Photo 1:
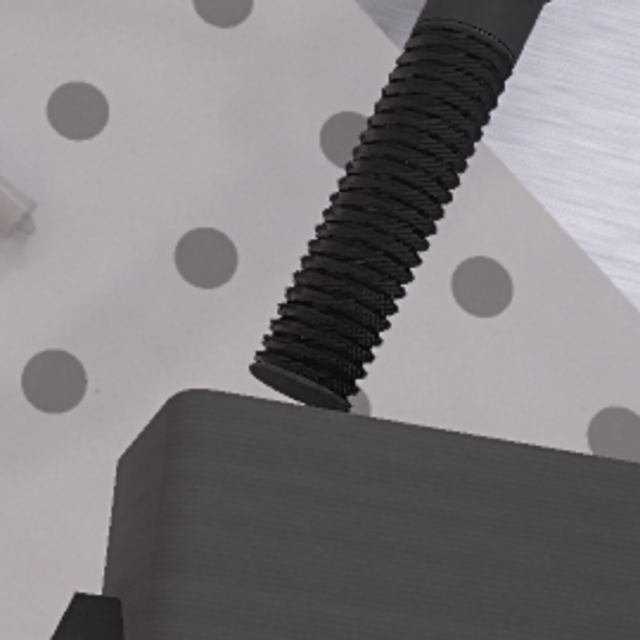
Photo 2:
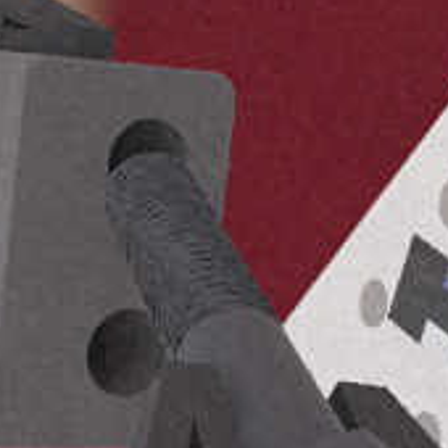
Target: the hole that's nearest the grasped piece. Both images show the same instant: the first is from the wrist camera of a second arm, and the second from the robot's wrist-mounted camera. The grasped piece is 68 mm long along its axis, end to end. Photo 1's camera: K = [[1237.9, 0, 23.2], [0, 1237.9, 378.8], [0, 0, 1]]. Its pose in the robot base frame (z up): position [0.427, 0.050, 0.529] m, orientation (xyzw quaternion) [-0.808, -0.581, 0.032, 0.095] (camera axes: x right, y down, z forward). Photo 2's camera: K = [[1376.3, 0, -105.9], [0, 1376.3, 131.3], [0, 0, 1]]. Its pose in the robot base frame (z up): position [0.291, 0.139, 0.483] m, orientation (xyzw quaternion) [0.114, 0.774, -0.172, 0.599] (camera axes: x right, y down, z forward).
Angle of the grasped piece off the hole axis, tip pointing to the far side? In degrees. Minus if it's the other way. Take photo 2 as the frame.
12.7
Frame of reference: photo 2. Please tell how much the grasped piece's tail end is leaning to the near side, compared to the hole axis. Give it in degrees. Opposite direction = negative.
12.7
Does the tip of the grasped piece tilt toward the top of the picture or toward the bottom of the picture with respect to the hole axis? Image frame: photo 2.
up
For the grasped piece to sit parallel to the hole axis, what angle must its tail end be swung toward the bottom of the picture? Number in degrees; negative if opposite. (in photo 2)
-19.2
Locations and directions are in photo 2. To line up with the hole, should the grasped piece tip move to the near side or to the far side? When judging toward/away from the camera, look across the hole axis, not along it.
far side
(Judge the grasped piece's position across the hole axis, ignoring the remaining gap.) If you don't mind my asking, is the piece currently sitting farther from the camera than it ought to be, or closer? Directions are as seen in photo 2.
closer
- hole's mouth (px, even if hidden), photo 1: x=252, y=456
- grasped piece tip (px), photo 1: x=296, y=393
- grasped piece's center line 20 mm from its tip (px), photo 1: x=392, y=194
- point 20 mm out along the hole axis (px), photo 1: x=269, y=253
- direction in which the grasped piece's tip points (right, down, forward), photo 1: [-0.45, 0.89, -0.07]
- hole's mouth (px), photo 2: x=148, y=163
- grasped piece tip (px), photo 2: x=148, y=193
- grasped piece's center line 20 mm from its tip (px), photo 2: x=192, y=278
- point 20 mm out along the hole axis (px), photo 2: x=251, y=186
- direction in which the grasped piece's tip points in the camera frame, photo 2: [-0.03, -0.36, 0.93]
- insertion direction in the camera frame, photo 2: [-0.33, -0.09, 0.94]
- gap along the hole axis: 5.6 mm
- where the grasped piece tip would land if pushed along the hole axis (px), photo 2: x=123, y=186
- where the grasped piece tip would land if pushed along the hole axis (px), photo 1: x=292, y=453
